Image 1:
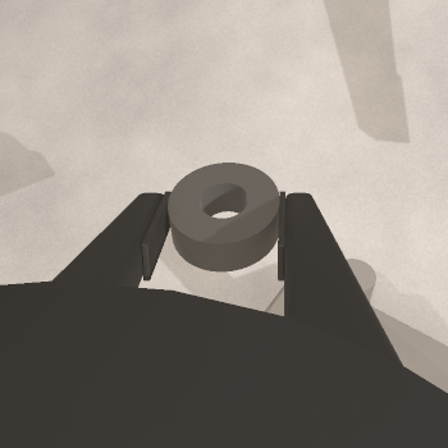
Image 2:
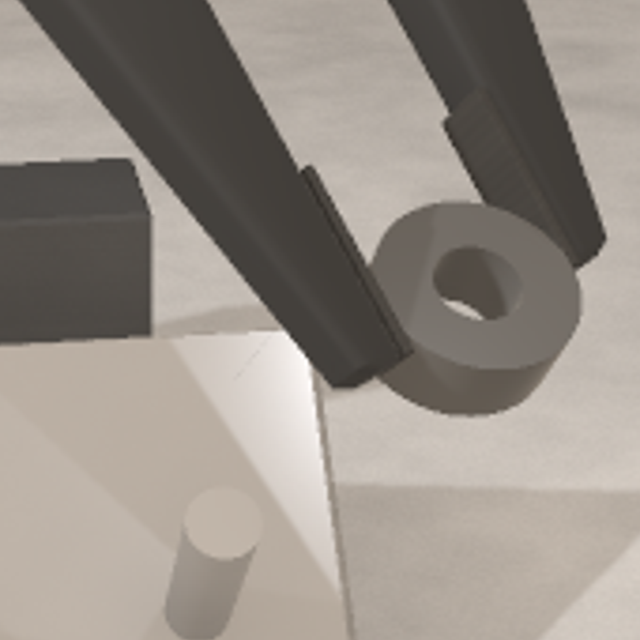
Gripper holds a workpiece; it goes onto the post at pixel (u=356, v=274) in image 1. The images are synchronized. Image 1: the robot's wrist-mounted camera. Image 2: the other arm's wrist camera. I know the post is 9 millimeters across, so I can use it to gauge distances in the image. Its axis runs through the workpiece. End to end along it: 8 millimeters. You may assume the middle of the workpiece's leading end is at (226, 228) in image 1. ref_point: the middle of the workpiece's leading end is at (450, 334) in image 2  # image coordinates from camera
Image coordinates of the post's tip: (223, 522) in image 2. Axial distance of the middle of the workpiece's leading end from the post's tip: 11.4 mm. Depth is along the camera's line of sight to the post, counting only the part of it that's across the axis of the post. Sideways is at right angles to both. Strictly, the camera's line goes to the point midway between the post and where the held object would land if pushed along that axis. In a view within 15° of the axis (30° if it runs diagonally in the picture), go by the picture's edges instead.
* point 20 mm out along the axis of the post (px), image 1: (374, 207)
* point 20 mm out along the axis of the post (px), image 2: (248, 440)
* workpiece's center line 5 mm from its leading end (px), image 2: (466, 304)
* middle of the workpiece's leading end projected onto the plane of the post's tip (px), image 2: (422, 387)
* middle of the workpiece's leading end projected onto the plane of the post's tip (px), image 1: (221, 266)

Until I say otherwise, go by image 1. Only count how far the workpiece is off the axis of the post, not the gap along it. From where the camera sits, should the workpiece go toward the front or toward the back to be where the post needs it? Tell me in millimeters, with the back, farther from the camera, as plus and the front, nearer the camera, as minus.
+6.1 mm

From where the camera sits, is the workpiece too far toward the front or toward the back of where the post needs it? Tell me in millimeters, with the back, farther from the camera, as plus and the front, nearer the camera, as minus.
-6.1 mm

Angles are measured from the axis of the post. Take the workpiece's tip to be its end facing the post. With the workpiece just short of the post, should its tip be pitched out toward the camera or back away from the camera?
Out toward the camera

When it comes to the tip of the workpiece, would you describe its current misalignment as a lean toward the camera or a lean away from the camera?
Away

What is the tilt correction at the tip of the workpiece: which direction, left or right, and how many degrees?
Left, 7°

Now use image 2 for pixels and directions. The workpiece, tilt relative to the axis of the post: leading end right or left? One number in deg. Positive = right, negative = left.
-1
